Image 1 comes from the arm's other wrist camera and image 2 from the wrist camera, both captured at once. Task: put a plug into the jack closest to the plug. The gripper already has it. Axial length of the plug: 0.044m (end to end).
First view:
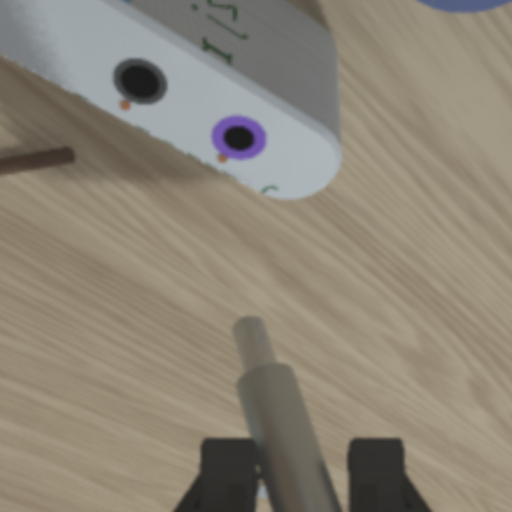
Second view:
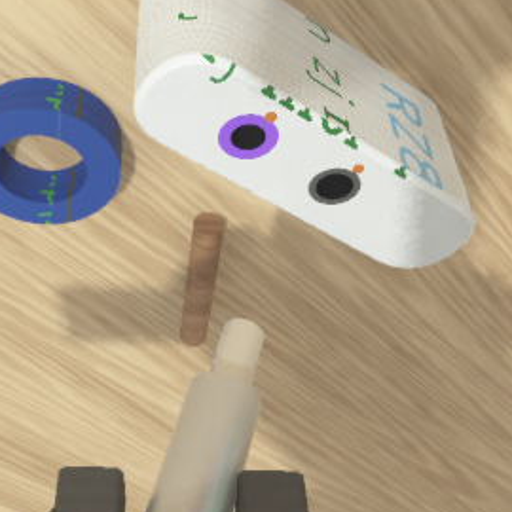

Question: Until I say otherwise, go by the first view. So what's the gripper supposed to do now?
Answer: Tilt the plug's back end 17° left, pivoting on its leading end. Shift the plug 3 mm left and 2 mm to the near side. Then push it straight in.

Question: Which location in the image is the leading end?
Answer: x=246, y=322

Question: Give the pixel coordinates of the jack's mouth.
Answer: x=239, y=138

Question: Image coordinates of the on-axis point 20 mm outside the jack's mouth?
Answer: x=233, y=217

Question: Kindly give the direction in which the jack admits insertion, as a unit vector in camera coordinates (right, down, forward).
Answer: [0.00, -0.85, 0.52]

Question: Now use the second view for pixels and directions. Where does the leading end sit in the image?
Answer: x=245, y=327

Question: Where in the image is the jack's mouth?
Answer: x=248, y=137

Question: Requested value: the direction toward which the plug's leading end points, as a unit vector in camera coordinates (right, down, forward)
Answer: [0.34, -0.66, 0.67]

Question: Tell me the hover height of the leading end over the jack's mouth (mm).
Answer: 41

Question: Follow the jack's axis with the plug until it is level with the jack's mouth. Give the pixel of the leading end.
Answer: x=231, y=128

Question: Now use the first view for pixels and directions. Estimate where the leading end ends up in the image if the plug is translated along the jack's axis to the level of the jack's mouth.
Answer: x=255, y=146
